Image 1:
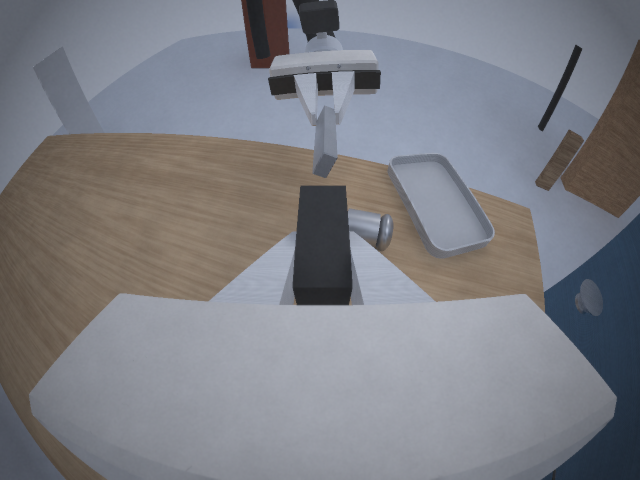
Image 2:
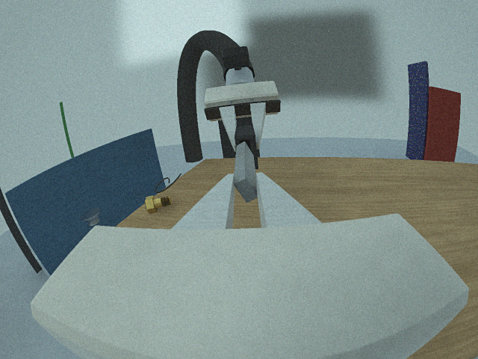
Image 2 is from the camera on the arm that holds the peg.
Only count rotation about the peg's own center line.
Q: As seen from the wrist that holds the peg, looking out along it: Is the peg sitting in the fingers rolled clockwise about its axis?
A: No
